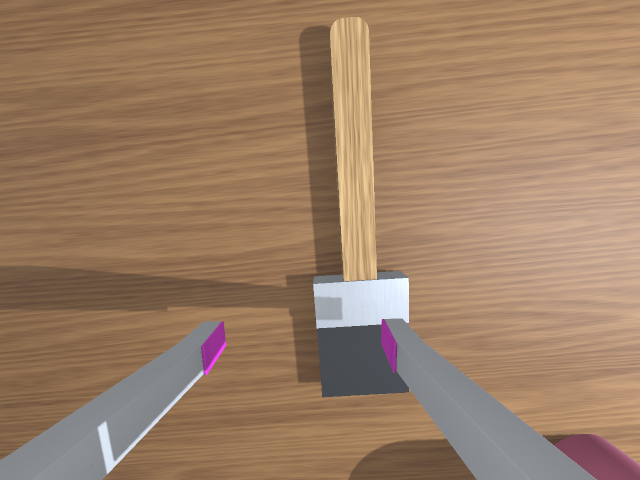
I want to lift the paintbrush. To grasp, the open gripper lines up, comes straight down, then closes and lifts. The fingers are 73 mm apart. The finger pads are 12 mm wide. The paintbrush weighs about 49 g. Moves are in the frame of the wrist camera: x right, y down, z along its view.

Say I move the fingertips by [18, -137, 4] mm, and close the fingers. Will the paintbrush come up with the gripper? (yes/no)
yes

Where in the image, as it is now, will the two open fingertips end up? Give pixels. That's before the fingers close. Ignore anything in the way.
[265, 48] and [415, 44]

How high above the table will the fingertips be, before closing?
7 mm

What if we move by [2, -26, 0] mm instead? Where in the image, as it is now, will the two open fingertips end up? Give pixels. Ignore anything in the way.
[229, 278] and [386, 275]

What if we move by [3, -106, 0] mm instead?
[231, 106] and [387, 102]

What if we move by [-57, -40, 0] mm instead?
[103, 247] and [259, 244]
